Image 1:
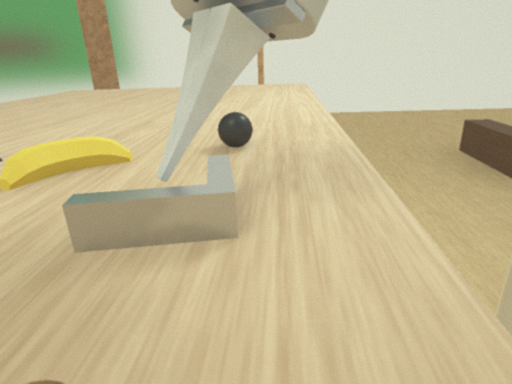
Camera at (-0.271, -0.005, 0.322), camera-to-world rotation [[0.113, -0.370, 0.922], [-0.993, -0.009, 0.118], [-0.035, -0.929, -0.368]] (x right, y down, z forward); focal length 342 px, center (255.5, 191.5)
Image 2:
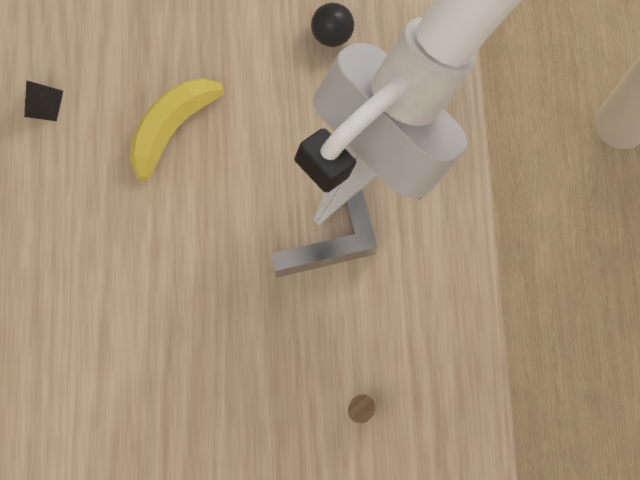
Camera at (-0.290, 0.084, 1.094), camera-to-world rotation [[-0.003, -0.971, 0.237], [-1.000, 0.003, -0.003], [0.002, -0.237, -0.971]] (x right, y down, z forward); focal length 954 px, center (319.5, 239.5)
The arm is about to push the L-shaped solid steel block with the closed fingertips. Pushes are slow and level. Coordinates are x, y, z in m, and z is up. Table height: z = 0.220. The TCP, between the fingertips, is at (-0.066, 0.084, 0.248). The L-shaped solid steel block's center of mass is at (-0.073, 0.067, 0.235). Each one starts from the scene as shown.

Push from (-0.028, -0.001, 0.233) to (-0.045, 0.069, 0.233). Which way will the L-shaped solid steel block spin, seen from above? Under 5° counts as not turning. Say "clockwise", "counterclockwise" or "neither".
counterclockwise

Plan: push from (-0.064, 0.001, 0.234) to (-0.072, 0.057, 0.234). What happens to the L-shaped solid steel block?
It slides along with almost no turn.

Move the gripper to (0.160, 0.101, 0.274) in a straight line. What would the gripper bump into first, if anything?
Nothing

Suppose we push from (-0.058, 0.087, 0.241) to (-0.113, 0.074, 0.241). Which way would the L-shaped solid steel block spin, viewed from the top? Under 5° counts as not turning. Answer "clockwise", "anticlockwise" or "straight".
anticlockwise

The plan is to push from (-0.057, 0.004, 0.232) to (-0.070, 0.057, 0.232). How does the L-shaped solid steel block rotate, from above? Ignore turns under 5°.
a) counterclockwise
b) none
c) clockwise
b
